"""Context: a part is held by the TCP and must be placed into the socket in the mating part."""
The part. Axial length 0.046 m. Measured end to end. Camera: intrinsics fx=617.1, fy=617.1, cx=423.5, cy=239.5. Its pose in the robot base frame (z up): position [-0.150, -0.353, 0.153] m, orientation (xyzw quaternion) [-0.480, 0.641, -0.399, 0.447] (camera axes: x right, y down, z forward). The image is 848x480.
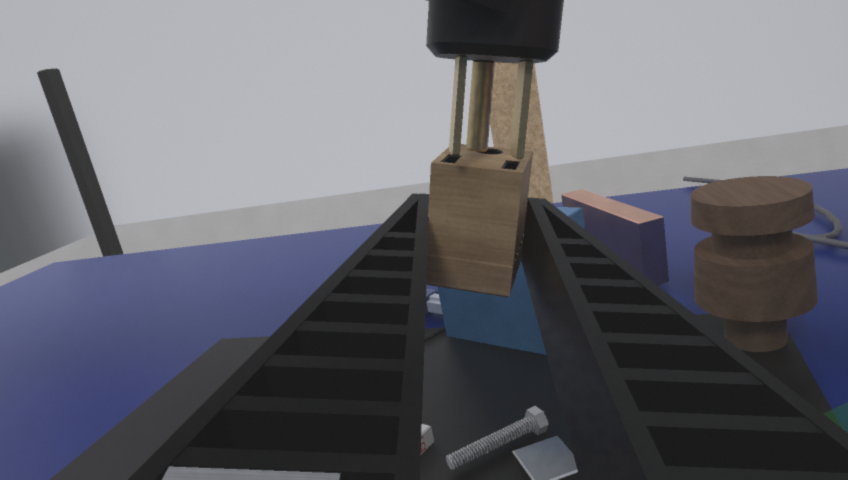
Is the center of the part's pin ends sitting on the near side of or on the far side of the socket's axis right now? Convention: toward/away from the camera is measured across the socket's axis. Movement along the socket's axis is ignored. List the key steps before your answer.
Tip at [481, 153], socket at [484, 156]
Gap along the axis ≈ 1.8 mm
Pushed straight in, it lands at [480, 161]
Its miss has a component of 5.5 px to the near side
Scale that way ≈ 1.06 px/mm
Offset = 5.5 / 1.06 = 5.2 mm
Answer: Near side
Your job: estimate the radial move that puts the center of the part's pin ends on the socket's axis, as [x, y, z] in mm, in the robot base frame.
[4.8, -2.1, 0.0]
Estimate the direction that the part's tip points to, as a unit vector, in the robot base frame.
[-0.02, 0.26, -0.97]
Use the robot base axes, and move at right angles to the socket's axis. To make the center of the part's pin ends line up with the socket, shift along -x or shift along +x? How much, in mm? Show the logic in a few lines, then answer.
Move right ≈ 0.8 mm, along [-0.24, -0.94, -0.24]
Move to the far side ≈ 5.2 mm, along [0.97, -0.26, 0.05]
x: 0.8 × -0.24 + 5.2 × 0.97 = 4.9 mm
Answer: +x, 4.9 mm
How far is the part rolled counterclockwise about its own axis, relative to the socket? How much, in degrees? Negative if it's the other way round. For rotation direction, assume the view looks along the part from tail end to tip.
19
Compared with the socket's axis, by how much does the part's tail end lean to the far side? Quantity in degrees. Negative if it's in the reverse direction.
7
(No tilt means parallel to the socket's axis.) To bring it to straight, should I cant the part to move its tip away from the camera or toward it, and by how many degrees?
Tip away from the camera, 7°
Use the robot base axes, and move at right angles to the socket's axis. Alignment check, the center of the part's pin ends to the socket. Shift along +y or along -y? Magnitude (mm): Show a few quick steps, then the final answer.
Move right ≈ 0.8 mm, along [-0.24, -0.94, -0.24]
Move to the far side ≈ 5.2 mm, along [0.97, -0.26, 0.05]
y: 0.8 × -0.94 + 5.2 × -0.26 = -2.1 mm
Answer: -y, 2.1 mm
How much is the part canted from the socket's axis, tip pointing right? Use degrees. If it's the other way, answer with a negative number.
0
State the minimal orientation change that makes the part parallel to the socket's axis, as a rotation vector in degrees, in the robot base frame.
[-2, -7, -2]
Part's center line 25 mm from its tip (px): [491, 27]
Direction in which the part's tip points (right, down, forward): [-0.06, 0.97, 0.24]
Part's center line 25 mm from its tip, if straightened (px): [491, 27]
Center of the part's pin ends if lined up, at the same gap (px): [485, 148]
